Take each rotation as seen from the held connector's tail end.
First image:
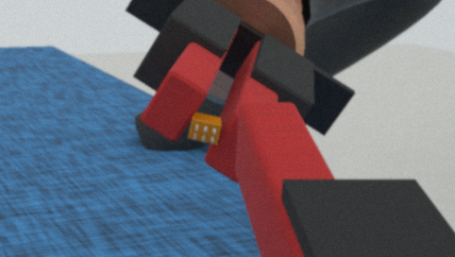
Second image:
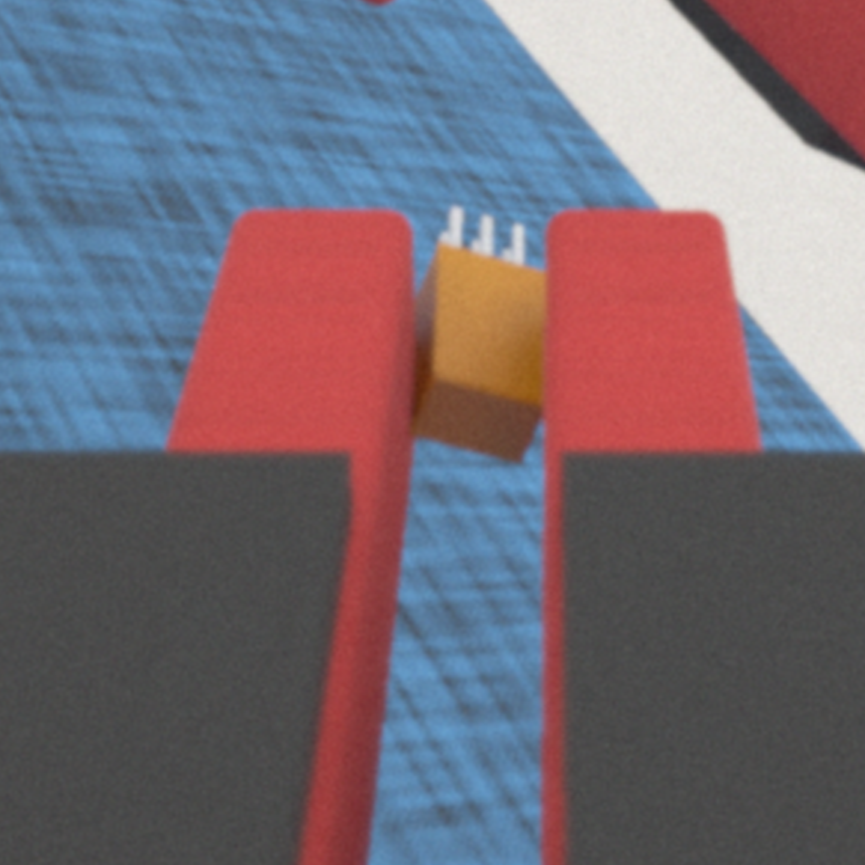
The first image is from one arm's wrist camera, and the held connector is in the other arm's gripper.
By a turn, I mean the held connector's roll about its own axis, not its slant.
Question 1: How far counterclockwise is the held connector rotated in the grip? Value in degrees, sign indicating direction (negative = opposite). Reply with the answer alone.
-20
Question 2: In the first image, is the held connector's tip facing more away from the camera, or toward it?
Toward
